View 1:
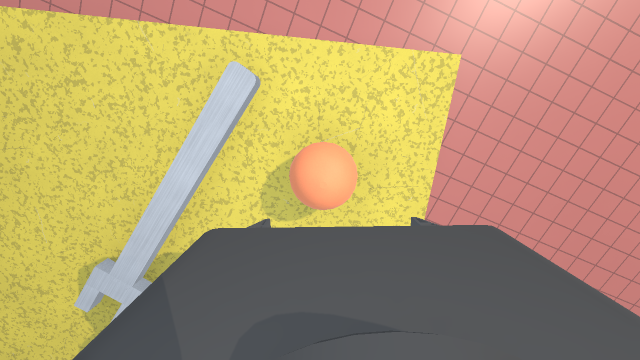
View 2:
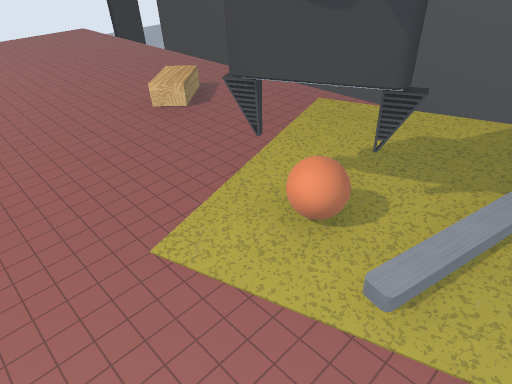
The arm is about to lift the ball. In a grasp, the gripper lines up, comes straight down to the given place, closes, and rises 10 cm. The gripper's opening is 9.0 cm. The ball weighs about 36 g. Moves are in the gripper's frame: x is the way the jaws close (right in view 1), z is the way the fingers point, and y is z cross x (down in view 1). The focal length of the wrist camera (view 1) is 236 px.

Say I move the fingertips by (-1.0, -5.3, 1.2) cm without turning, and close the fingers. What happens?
The fingers miss it, and close on air.

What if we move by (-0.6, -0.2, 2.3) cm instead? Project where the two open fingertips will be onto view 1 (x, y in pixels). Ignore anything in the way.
(269, 207) and (391, 205)

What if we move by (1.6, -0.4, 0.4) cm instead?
(295, 215) and (433, 213)

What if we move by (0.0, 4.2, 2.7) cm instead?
(281, 256) and (394, 255)

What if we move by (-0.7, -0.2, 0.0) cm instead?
(259, 219) and (400, 217)
